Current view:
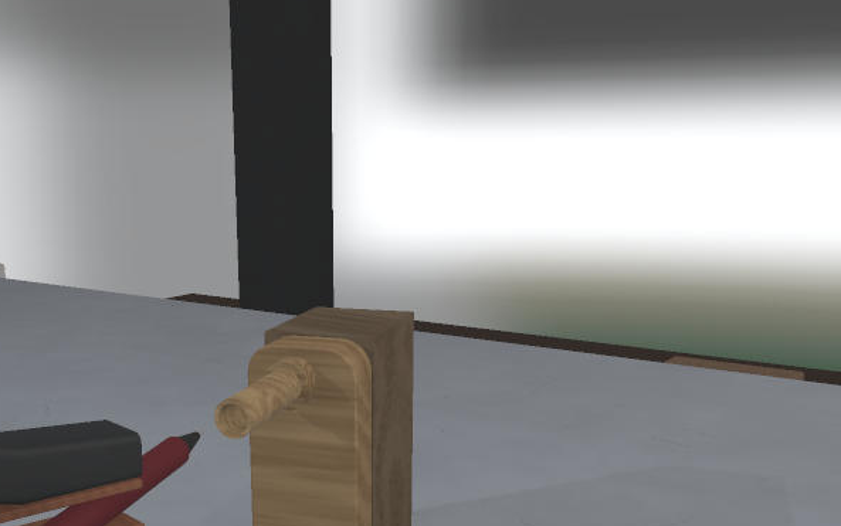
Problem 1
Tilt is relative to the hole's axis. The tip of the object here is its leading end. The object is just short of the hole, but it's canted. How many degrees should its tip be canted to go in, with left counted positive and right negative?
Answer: -2°
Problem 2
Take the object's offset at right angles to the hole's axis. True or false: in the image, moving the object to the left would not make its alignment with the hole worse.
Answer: True
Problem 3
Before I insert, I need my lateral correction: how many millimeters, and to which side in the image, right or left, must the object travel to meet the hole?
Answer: 1.3 mm, left
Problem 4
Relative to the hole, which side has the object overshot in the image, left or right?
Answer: Right
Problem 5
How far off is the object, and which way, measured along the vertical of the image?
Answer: 2.7 mm toward the top
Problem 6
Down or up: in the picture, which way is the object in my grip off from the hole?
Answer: up
